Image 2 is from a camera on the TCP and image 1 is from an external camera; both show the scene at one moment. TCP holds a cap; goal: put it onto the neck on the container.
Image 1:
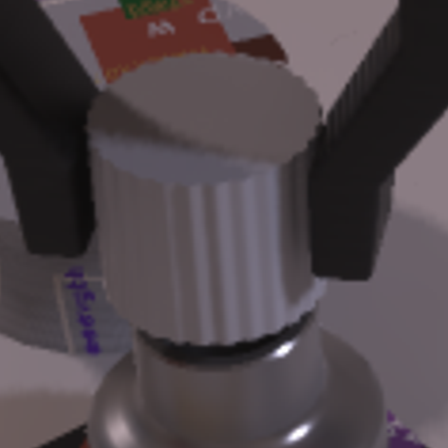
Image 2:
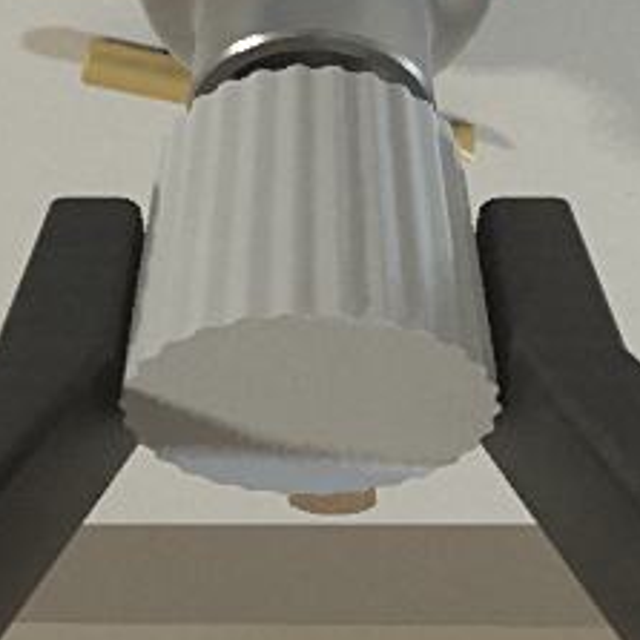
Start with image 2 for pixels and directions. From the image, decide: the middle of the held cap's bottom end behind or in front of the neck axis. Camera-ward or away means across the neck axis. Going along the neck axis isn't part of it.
Behind
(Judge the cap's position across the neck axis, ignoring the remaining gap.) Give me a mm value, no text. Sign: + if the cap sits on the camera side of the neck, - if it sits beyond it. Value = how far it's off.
-1.3
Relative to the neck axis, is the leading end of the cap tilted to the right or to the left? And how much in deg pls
1° left
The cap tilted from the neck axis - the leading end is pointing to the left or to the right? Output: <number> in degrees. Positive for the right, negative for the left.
-1
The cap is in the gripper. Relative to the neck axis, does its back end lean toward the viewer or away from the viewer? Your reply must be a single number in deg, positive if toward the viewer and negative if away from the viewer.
4
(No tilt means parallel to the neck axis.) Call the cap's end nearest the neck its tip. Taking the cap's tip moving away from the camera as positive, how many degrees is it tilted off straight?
4°
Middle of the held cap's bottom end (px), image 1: (216, 275)
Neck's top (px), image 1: (222, 305)
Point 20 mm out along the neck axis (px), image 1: (210, 209)
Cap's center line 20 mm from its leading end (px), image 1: (208, 172)
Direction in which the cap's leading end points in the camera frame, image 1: [0.02, 0.73, 0.68]
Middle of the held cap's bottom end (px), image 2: (310, 177)
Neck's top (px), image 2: (311, 121)
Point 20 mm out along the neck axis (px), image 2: (307, 261)
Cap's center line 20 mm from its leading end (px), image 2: (310, 323)
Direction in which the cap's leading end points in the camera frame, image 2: [0.00, -0.70, 0.71]
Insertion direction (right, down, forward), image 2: [0.02, -0.75, 0.67]
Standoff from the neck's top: 0.0076 m
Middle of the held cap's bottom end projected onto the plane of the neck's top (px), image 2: (311, 128)
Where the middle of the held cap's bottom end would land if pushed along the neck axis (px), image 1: (220, 310)
